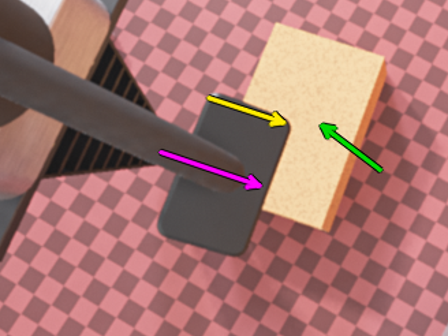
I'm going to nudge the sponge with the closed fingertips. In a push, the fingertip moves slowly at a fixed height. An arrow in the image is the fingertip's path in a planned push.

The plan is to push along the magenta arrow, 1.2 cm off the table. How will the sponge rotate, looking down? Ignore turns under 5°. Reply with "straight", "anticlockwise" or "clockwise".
anticlockwise
